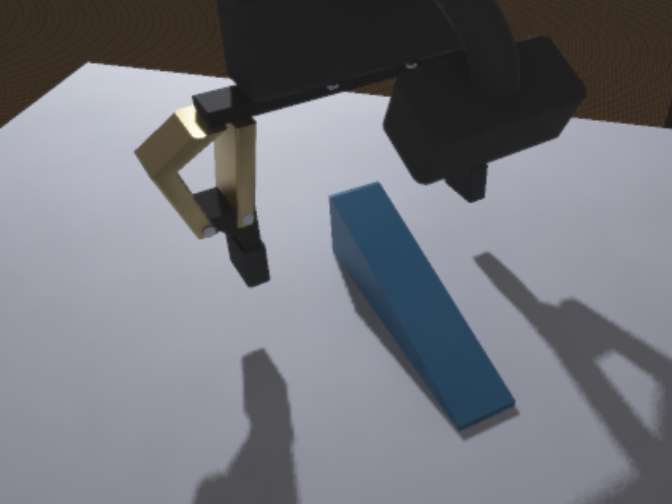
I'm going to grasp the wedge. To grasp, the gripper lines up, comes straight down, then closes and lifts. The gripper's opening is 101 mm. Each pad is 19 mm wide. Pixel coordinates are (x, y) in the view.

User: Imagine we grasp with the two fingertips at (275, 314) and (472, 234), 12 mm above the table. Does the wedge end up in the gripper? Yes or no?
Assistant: Yes
